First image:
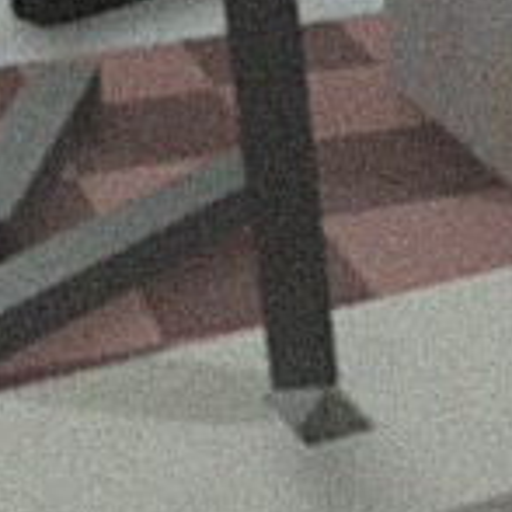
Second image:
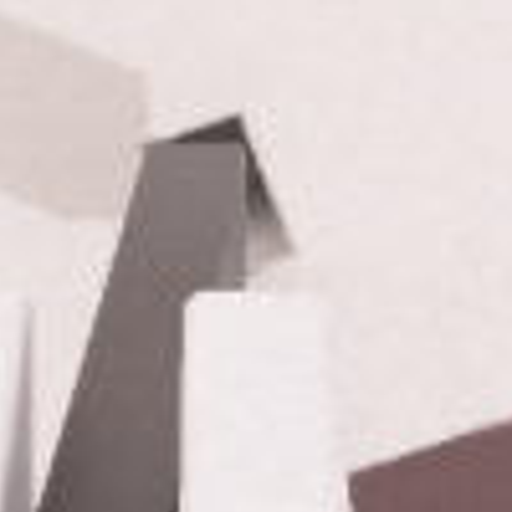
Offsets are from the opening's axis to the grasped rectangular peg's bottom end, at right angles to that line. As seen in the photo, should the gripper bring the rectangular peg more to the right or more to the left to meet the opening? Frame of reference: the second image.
It should bring it more to the right.
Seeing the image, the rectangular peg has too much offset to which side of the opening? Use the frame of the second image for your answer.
The left
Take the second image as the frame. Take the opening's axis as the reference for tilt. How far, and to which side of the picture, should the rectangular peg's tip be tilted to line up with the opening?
3° to the left
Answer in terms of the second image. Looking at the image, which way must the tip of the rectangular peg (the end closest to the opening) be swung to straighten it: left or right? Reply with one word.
left
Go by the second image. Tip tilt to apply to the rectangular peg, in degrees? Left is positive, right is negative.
+3°
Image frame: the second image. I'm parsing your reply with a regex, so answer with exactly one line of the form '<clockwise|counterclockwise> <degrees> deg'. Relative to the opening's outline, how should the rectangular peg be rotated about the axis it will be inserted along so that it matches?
counterclockwise 21 deg
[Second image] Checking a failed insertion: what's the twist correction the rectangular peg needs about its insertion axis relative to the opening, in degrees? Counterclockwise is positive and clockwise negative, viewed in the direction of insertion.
21°
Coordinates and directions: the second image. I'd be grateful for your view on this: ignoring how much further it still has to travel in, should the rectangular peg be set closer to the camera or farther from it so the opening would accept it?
farther
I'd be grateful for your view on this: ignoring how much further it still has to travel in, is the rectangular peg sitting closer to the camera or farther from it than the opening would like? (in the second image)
closer
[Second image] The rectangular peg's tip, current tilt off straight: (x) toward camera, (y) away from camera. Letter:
x
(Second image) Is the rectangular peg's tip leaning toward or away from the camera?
It's leaning toward the camera.
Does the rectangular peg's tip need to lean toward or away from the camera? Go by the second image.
It needs to lean away from the camera.
